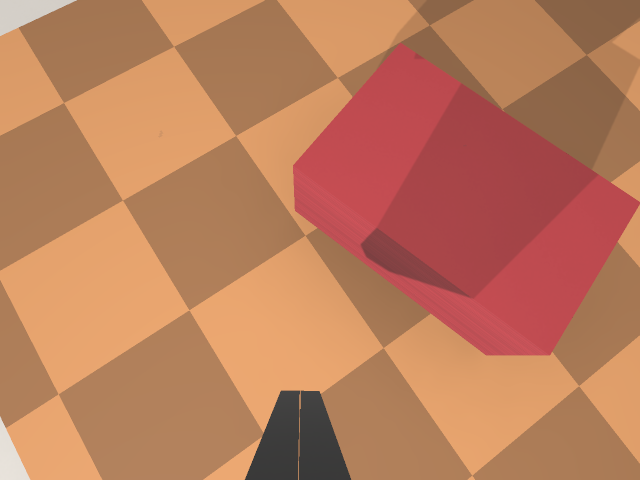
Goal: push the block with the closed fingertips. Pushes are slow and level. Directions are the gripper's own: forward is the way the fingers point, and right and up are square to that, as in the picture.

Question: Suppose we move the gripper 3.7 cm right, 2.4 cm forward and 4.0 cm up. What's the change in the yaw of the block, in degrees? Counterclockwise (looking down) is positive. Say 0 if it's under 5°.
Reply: 0

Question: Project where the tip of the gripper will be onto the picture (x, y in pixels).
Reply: (435, 225)

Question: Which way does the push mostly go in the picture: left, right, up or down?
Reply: up

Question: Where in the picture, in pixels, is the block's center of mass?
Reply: (445, 207)

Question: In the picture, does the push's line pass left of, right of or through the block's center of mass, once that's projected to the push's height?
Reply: Through it

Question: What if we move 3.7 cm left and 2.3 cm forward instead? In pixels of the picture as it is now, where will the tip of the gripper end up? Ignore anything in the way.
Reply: (173, 353)

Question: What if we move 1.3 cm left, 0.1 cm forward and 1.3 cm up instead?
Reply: (246, 354)

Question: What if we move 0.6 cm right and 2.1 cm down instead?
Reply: (322, 474)
